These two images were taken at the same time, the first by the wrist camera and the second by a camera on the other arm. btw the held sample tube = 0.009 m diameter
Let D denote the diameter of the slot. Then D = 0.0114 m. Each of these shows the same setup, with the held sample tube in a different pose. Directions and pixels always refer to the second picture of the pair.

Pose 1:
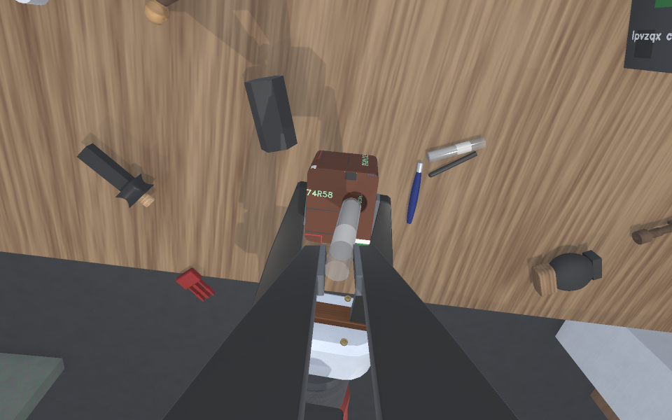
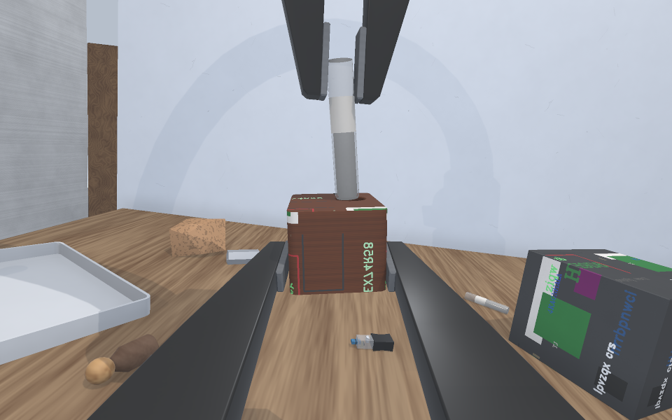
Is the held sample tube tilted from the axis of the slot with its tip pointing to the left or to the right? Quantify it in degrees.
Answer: 2.9 deg right

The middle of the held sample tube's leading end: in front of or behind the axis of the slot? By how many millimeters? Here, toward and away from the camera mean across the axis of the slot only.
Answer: 1 mm in front

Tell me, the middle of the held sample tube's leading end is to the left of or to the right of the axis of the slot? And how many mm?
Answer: 1 mm left
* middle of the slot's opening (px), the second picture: (350, 198)
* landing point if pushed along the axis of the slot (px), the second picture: (347, 199)

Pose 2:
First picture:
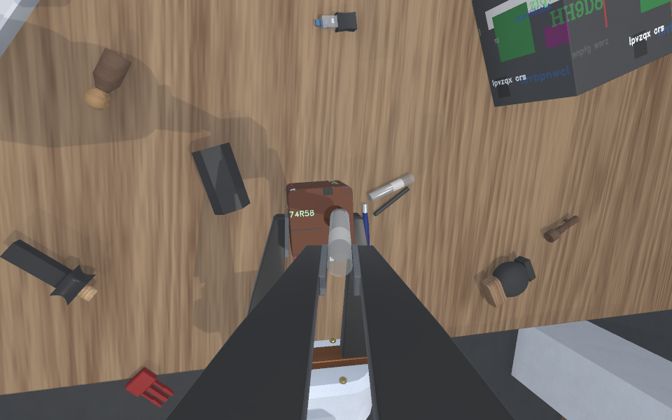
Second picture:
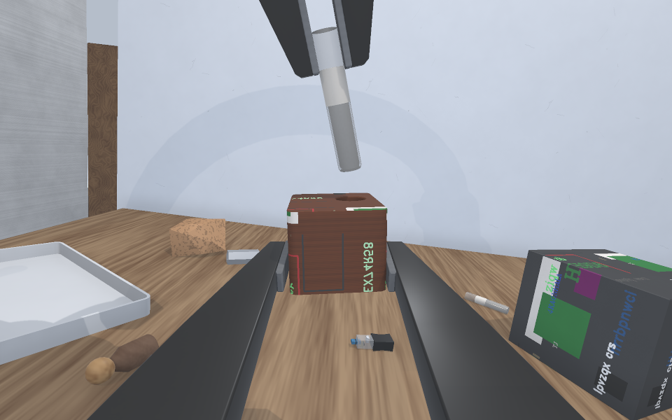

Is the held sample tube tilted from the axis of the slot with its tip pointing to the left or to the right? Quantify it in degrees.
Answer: 10.2 deg right

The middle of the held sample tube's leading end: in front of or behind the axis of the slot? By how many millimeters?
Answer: 2 mm behind

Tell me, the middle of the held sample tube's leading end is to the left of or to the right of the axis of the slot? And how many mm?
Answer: 0 mm
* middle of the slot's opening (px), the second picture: (350, 198)
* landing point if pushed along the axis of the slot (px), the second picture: (350, 197)

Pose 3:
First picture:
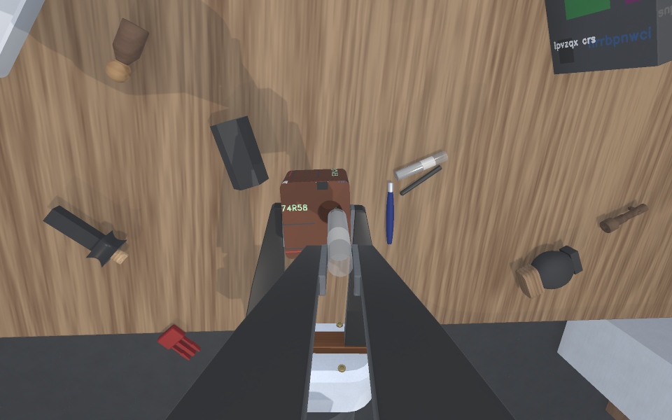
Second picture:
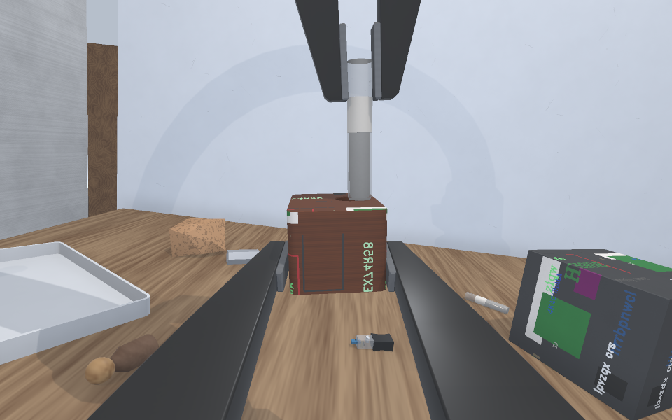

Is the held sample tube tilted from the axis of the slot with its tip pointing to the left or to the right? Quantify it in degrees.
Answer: 0.0 deg

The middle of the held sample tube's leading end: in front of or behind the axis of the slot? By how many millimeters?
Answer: 2 mm in front

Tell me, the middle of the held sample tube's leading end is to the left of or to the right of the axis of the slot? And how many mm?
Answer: 3 mm right
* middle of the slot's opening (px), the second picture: (350, 198)
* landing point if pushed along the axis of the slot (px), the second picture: (359, 199)

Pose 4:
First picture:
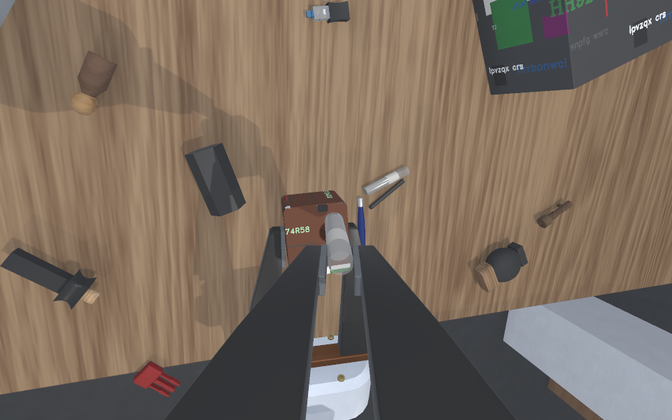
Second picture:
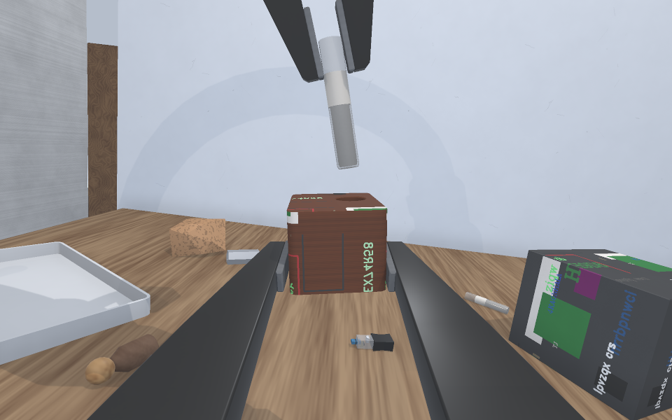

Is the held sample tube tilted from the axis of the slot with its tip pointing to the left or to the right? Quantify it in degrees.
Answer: 7.9 deg right

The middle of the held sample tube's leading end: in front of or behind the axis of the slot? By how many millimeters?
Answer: 10 mm behind

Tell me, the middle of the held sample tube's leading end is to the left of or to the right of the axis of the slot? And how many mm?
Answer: 1 mm left
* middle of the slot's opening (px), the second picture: (350, 198)
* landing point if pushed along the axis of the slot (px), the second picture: (348, 194)
